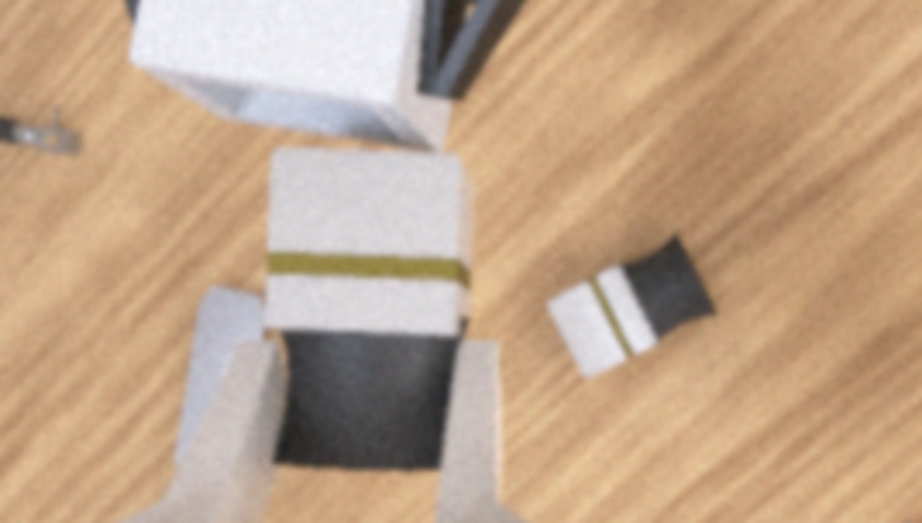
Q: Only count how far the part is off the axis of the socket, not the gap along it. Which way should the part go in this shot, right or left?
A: It should go left.
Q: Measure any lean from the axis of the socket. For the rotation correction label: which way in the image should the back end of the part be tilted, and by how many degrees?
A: Left, 8°
